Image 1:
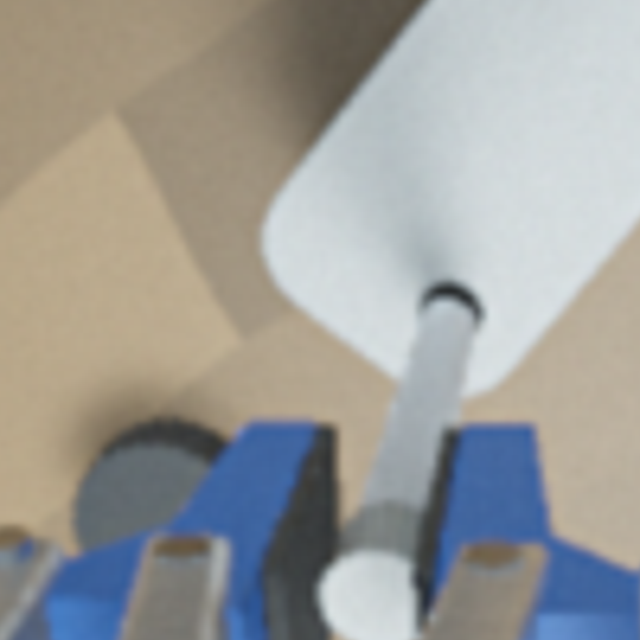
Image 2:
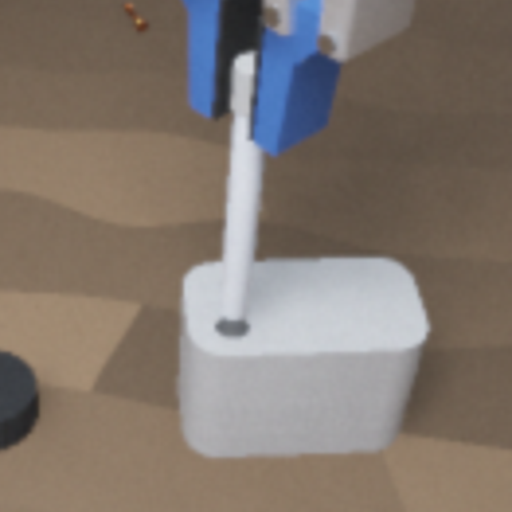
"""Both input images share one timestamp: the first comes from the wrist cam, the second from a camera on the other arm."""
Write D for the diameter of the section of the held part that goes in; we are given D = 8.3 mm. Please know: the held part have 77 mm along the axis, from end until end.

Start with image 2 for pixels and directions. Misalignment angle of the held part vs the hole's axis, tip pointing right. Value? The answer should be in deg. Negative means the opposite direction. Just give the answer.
0
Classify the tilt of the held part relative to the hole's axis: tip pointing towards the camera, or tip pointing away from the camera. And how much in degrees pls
0°
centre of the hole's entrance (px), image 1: [450, 313]
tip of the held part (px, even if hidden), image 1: [447, 326]
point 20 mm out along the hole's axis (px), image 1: [438, 361]
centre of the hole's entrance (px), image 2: [232, 327]
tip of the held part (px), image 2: [234, 311]
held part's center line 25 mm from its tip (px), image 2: [240, 241]
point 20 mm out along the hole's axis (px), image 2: [237, 273]
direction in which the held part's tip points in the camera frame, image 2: [0.02, 0.64, 0.77]
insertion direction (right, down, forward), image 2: [0.01, 0.64, 0.77]
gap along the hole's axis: 6.1 mm
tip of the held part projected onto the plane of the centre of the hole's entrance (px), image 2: [232, 327]
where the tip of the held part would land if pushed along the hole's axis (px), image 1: [450, 313]
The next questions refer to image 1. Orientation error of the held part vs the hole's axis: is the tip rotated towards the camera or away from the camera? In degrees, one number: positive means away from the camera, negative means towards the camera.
0
